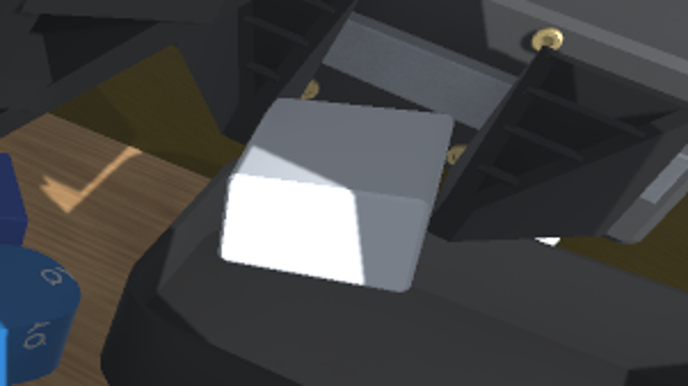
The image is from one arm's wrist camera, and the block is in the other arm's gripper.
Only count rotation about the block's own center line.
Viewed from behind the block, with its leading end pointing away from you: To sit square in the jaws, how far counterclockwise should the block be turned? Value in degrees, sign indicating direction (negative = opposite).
19

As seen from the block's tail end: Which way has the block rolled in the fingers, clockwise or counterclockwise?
Clockwise
